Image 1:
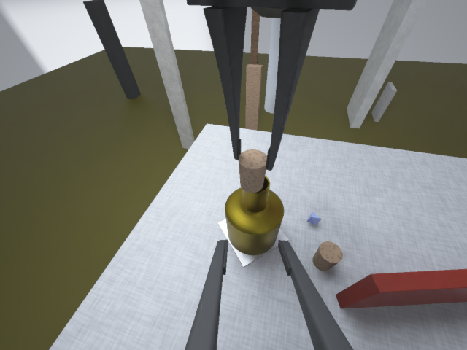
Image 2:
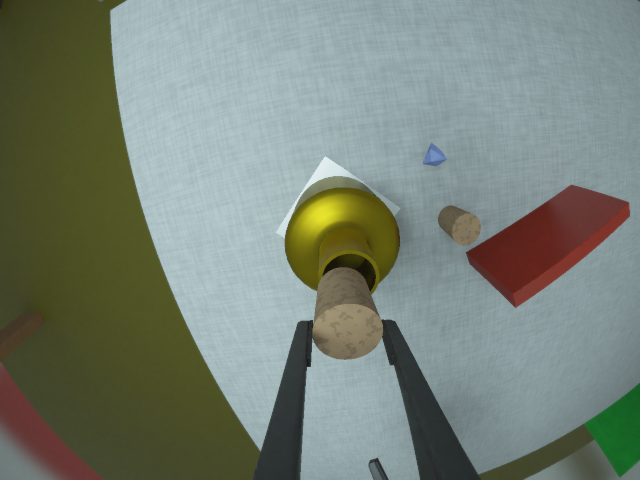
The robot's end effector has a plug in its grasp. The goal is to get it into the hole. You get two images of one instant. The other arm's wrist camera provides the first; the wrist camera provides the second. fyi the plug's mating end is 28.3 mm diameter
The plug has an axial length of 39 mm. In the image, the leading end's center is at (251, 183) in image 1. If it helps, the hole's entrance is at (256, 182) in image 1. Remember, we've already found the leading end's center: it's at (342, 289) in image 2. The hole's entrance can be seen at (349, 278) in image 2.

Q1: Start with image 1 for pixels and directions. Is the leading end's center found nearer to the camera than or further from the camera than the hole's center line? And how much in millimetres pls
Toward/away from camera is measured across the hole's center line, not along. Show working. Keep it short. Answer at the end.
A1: Image 1: leading end at (251, 183), hole at (256, 182)
Image 2: leading end at (342, 289), hole at (349, 278)
Let g be the gap along the axis, d the offset away from image 1's camera, and s the offset to the right in image 1
s ≈ -5.3 mm
In image 1 it looks -1.8 mm out along the axis: 0.67 g + 0.74 d + 0.01 s = -1.8
In image 2 it looks 5.2 mm out along the axis: 0.45 g - 0.88 d - 0.14 s = 5.2
Solving: g = 1.9 mm, d = -4.1 mm
=> Nearer, 4.1 mm
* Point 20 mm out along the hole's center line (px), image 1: (257, 170)
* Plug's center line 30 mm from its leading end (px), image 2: (346, 321)
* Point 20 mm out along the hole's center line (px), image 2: (352, 297)
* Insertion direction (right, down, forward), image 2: [0.01, -0.32, 0.95]
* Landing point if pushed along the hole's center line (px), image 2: (342, 288)
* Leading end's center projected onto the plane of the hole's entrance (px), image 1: (251, 184)
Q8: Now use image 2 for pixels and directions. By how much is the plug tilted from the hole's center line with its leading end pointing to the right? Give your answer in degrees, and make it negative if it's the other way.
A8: 0
